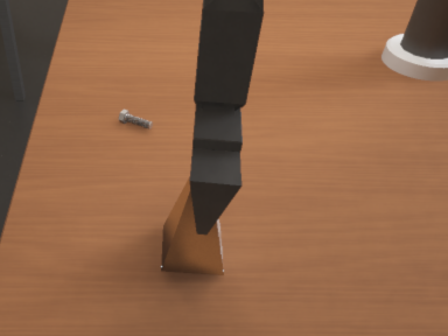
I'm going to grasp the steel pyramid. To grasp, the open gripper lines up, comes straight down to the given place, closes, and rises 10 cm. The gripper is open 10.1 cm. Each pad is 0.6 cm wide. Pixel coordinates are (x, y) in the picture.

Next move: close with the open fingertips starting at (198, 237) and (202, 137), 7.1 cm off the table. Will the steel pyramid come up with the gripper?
Yes
